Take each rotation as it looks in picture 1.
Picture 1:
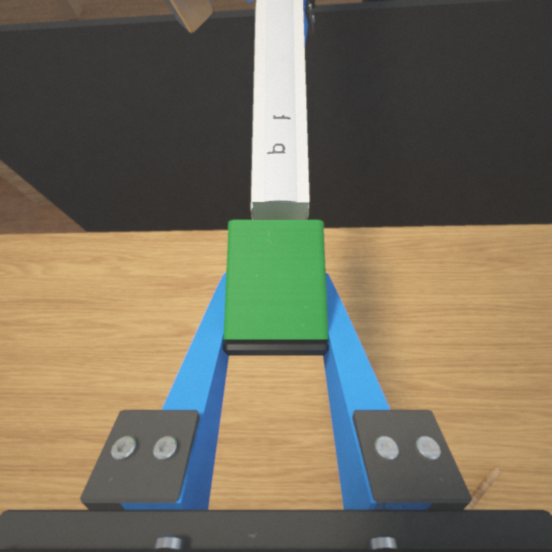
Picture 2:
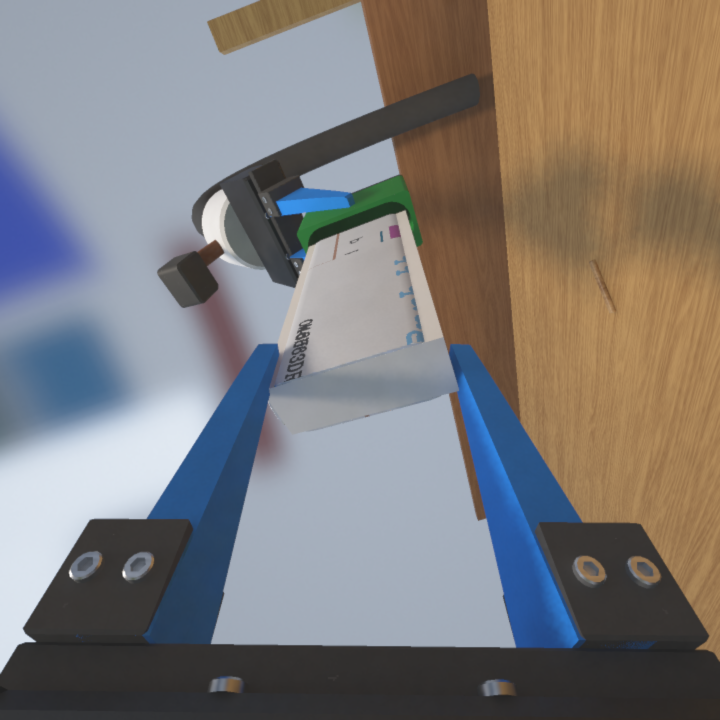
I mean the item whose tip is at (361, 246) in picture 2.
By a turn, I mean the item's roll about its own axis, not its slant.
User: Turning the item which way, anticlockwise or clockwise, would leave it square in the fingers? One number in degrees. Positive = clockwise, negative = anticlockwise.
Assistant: -21

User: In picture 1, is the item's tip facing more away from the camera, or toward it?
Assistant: Toward

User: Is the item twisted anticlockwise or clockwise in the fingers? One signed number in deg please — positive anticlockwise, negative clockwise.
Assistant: -21
